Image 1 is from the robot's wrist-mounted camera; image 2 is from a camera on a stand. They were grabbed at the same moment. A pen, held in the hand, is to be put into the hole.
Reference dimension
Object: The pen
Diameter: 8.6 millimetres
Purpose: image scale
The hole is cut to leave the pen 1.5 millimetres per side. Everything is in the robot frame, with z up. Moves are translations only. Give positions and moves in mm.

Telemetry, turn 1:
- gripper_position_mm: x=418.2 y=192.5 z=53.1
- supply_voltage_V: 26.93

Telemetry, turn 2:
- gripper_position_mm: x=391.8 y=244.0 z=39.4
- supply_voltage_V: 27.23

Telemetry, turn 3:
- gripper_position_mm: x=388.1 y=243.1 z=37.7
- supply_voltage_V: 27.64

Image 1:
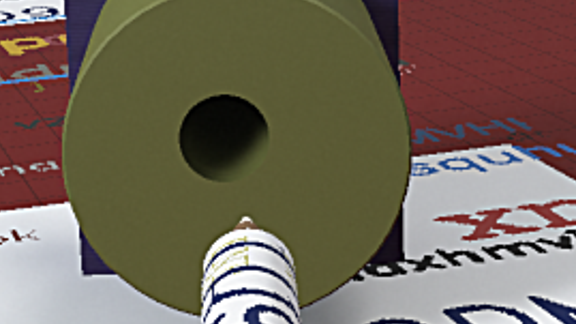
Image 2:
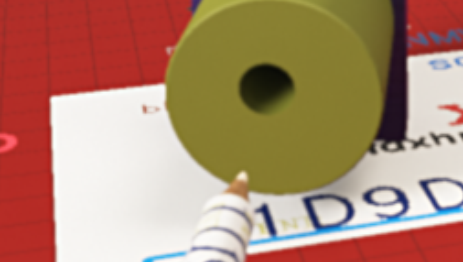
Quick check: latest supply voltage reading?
27.64 V

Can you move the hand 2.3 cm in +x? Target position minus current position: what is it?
x=23.0 y=0.0 z=0.0
